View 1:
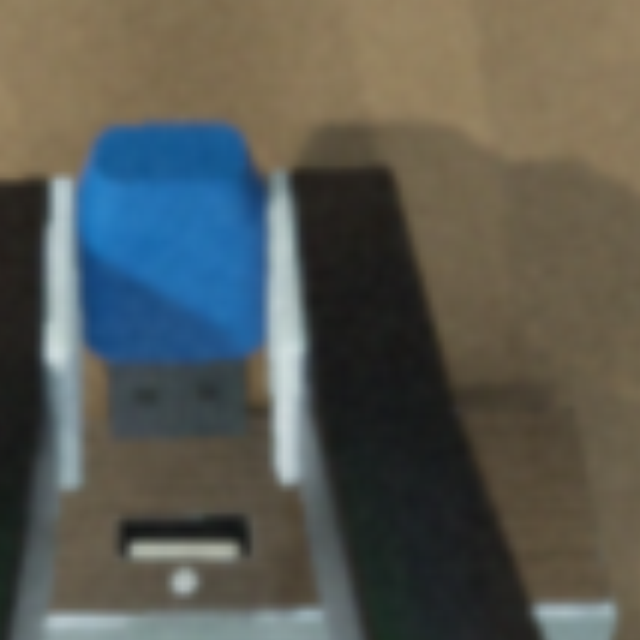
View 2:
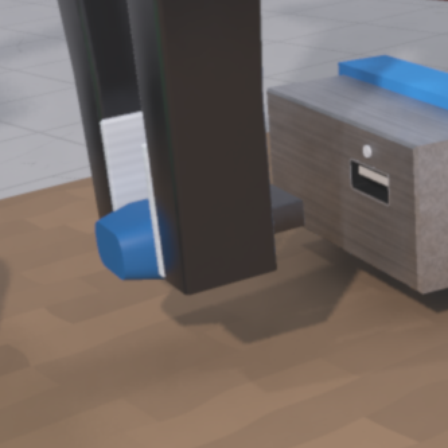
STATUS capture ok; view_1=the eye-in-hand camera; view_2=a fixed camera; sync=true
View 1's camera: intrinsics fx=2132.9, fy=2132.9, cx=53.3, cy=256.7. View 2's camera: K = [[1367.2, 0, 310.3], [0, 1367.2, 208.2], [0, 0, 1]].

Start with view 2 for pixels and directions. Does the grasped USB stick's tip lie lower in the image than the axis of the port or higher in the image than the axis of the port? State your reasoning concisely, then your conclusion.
Tip at (287, 203), port at (369, 181)
Gap along the axis ≈ 15.6 mm
Pushed straight in, it lands at (370, 186)
Its miss has a component of 4.5 px toward the bottom of the picture
Scale that way ≈ 6.0 px/mm
Offset = 4.5 / 6.0 = 0.8 mm
Final answer: Lower
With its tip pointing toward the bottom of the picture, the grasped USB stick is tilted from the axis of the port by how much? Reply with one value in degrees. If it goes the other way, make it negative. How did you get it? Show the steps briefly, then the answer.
Tip at (287, 203)
30 mm back along its center line: (113, 249)
If it were straight, that would be at (112, 240)
The difference has a component of 8.9 px toward the bottom of the picture
At about 6.55 px/mm, that's 8.9 / 6.55 = 1.4 mm
Its rear end leans asin(1.4 / 30) = 3° that way, so its tip points toward the top of the picture
Final answer: -3
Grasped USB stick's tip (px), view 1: (177, 421)
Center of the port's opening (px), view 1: (183, 537)
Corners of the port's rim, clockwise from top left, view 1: (116, 517), (249, 514), (251, 557), (117, 559)
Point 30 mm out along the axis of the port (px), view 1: (178, 314)
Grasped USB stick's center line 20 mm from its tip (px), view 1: (172, 253)
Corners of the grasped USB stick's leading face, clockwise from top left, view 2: (269, 182), (303, 199), (306, 226), (272, 207)
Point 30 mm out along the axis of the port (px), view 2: (204, 216)
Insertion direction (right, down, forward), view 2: [0.88, -0.19, 0.43]
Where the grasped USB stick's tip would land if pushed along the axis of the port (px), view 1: (180, 531)
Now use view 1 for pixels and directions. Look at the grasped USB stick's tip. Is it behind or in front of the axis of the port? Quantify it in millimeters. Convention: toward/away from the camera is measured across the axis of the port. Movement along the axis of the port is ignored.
0.7 mm behind
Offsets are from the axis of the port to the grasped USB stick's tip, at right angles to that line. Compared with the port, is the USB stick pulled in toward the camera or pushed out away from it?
Pushed out
